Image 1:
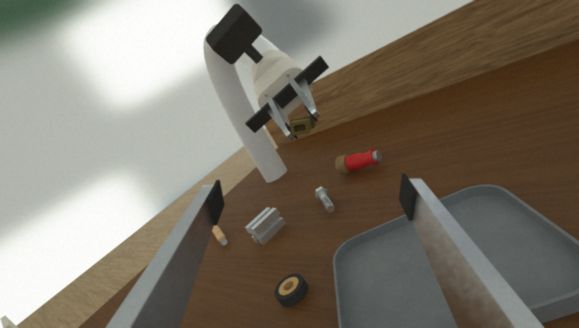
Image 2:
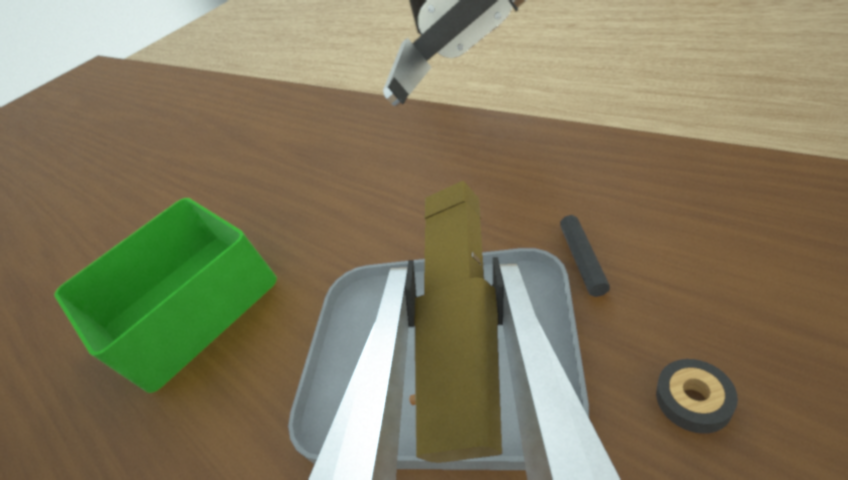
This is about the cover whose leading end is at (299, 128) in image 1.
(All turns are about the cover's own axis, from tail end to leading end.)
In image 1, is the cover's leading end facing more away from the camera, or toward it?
toward
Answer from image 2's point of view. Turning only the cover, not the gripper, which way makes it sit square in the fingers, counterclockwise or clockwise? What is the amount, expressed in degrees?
clockwise, 31°
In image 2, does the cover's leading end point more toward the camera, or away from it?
away
